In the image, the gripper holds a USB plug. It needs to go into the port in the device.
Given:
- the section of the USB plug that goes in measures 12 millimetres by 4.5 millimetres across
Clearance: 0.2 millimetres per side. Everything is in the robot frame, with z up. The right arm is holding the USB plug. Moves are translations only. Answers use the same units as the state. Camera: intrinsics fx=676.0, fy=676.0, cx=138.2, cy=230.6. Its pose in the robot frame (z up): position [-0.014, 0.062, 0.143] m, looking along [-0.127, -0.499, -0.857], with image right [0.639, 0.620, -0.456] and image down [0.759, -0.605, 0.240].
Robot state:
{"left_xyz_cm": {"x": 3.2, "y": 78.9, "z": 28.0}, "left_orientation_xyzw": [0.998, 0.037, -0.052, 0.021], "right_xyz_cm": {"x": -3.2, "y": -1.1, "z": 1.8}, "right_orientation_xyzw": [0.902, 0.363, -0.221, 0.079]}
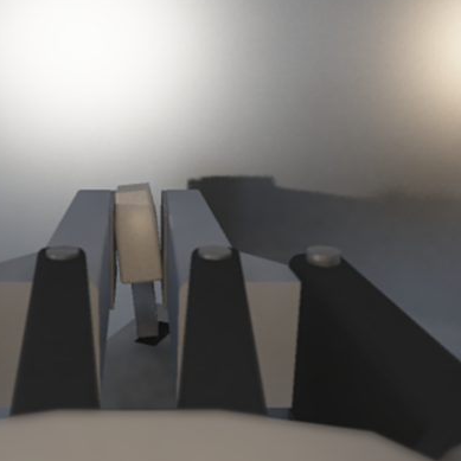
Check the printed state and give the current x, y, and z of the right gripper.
{"x": -3.2, "y": -1.1, "z": 1.8}
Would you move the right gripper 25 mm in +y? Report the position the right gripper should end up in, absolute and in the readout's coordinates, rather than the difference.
{"x": -3.2, "y": 1.4, "z": 1.8}
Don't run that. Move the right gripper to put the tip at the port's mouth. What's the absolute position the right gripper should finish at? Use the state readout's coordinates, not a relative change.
{"x": -3.0, "y": -1.2, "z": 1.6}
